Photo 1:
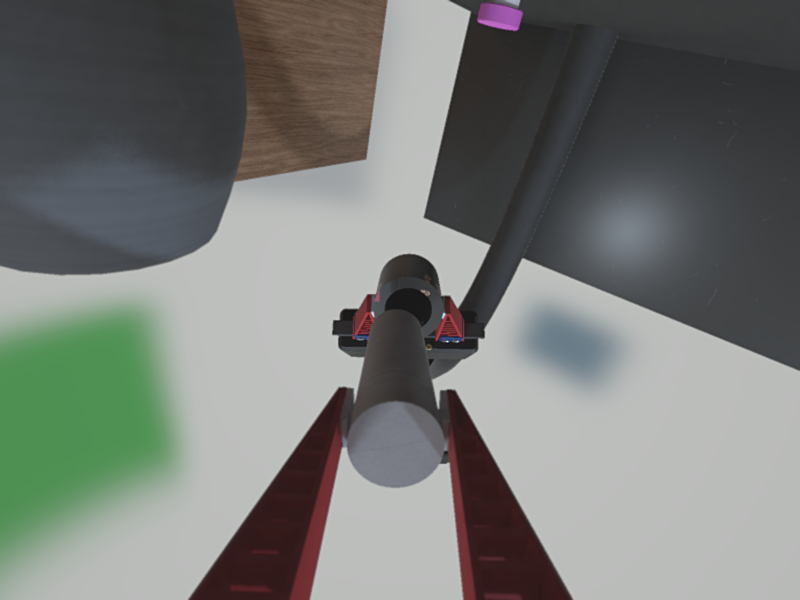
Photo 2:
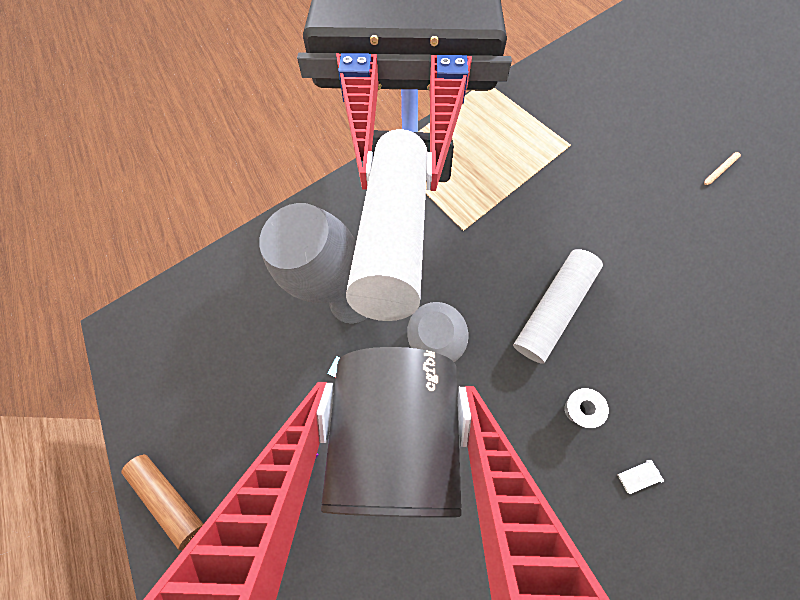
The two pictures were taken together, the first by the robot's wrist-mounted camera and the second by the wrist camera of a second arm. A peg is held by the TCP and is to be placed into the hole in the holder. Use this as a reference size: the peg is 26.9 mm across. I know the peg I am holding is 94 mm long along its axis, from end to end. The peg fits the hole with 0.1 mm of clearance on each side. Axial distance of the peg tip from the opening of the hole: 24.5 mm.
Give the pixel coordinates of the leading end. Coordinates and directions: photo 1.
x=396, y=334
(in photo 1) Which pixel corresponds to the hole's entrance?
x=408, y=309
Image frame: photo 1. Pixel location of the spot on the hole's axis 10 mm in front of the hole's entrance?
x=408, y=317
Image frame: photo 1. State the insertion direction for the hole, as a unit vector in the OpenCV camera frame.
[0.02, -0.41, 0.91]
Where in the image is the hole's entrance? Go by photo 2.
x=396, y=367
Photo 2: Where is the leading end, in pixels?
x=382, y=299
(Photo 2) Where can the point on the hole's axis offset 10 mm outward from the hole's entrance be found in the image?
x=397, y=340
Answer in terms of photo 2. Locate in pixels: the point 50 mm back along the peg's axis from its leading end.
x=394, y=210
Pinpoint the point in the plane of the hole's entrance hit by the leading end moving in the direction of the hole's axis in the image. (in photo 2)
x=379, y=365
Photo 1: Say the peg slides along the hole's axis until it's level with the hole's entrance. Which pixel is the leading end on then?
x=397, y=313
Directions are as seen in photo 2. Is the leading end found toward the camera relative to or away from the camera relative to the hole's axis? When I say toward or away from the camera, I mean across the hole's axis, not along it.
toward
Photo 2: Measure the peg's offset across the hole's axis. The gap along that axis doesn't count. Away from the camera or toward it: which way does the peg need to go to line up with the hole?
away
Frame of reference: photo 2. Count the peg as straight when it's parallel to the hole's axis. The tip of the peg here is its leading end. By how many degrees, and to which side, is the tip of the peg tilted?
3° to the left
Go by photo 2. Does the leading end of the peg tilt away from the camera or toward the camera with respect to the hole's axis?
toward
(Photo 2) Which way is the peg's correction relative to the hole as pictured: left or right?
Right
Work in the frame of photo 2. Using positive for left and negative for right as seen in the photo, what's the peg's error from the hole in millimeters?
+6.0 mm
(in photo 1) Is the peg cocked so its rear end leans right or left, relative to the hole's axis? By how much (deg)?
right, 2°
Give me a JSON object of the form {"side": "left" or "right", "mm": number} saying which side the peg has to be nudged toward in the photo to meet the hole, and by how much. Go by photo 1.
{"side": "right", "mm": 5.8}
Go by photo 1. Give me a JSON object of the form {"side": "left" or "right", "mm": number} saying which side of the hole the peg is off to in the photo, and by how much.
{"side": "left", "mm": 5.8}
